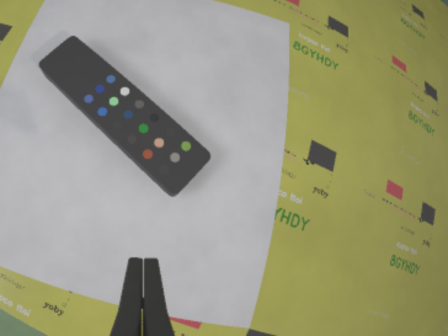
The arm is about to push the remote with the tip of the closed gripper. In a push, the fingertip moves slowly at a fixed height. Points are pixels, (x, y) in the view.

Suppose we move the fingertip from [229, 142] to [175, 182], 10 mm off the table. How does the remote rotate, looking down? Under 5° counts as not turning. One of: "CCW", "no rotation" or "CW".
CW
